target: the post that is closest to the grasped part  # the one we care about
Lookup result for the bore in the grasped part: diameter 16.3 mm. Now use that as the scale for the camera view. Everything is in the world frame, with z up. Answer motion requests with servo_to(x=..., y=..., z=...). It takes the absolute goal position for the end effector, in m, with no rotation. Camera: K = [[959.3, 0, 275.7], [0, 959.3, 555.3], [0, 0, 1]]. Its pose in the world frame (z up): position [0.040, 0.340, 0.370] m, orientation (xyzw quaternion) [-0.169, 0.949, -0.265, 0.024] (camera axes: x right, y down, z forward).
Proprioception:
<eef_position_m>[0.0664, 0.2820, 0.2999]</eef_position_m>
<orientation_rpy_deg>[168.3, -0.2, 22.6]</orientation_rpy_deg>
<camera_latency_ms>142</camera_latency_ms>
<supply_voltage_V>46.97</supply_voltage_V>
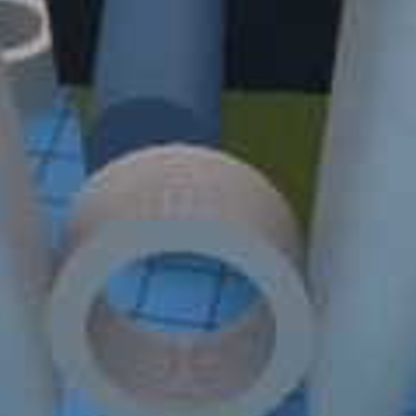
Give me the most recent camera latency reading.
142 ms

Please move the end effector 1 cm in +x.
servo_to(x=0.0764, y=0.2820, z=0.2999)
